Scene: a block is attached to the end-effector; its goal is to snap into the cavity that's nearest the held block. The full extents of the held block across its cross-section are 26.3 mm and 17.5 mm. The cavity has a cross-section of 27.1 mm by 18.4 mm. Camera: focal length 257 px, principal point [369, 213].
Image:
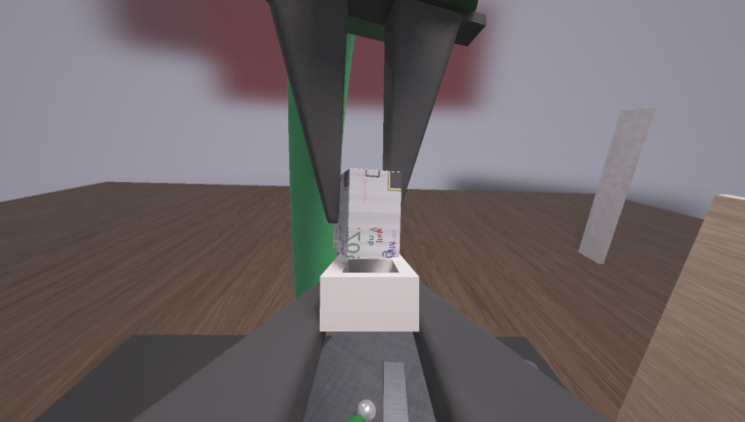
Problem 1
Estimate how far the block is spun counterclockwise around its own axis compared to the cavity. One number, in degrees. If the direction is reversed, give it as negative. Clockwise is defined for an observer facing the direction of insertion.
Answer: 18
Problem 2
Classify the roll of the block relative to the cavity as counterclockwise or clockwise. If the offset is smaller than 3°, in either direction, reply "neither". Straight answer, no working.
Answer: counterclockwise
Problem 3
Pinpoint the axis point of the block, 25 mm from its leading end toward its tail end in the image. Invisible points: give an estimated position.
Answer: [364, 184]
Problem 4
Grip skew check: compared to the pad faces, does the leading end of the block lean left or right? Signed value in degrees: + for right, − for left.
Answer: 2
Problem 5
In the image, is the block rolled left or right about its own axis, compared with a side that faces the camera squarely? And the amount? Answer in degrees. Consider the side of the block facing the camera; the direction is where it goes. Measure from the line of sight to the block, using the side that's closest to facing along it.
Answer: right, 16°
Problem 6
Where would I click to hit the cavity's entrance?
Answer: [370, 265]
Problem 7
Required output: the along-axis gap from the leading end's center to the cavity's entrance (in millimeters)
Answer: 5 mm
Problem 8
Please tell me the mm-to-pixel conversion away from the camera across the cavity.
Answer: 0.5
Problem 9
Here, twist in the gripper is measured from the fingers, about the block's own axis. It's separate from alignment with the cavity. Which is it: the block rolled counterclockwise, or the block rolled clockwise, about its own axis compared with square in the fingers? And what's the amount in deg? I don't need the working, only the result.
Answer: counterclockwise, 3°
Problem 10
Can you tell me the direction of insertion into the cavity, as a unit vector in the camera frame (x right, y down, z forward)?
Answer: [0.00, 1.00, -0.02]
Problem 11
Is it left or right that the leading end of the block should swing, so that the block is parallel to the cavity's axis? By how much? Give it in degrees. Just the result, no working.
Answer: right, 2°
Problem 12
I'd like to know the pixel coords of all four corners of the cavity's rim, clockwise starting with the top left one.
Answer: [348, 259], [392, 259], [399, 272], [341, 272]
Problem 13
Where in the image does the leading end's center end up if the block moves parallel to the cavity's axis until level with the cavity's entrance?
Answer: [362, 265]
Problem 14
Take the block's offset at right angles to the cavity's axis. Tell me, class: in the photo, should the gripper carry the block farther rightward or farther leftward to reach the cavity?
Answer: It should carry it farther rightward.
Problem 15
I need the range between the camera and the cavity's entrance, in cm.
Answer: 9.7 cm
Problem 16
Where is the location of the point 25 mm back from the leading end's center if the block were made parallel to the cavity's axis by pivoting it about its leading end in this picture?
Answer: [362, 184]
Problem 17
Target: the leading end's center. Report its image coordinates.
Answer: [362, 252]
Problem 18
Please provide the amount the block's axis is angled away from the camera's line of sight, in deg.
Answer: 81°
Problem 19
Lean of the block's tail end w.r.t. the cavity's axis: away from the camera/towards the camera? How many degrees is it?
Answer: towards, 1°
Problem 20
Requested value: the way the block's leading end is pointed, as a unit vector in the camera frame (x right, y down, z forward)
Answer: [-0.03, 1.00, 0.00]
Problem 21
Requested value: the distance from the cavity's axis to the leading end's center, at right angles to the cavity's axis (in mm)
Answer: 3 mm
